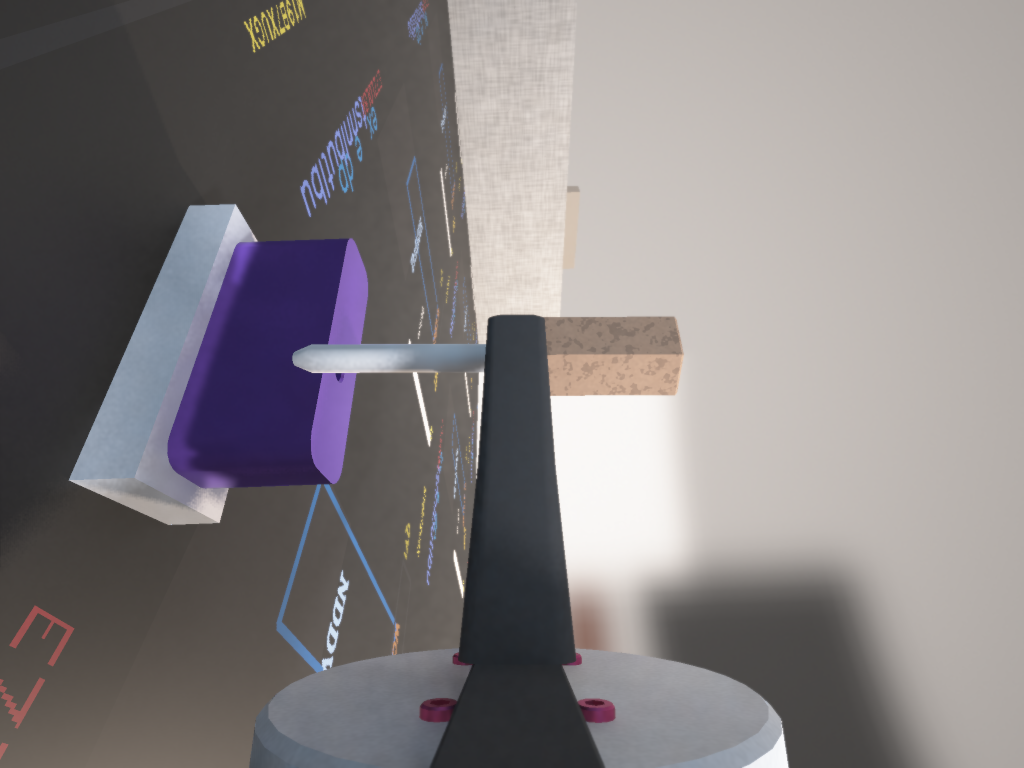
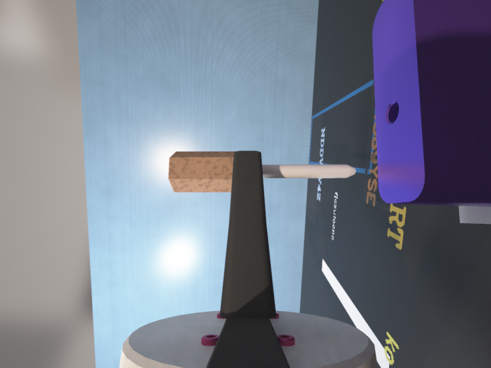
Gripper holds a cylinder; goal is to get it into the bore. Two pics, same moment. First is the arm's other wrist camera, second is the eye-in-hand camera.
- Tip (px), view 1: (295, 358)
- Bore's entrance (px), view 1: (339, 369)
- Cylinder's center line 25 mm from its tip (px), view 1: (424, 358)
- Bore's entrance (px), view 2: (391, 112)
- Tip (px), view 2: (354, 171)
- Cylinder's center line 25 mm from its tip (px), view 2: (291, 171)
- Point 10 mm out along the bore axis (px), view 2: (358, 112)
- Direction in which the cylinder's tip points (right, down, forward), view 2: [1.00, 0.00, -0.01]
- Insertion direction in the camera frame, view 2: [1.00, 0.03, -0.02]
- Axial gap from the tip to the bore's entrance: 1.1 mm
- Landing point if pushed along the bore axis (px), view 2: (356, 171)
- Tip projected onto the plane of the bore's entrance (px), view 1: (290, 358)
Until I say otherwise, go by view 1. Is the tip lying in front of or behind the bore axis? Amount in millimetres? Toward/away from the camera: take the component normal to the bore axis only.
In front, 28.2 mm
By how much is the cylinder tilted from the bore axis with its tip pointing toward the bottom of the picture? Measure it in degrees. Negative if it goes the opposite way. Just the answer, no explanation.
-2
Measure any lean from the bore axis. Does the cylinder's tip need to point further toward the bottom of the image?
Yes
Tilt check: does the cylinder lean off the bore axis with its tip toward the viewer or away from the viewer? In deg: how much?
Away, 1 degree
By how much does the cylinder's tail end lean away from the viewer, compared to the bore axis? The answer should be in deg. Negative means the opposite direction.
-1
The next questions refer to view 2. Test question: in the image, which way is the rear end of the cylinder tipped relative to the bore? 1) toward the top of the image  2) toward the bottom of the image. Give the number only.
2
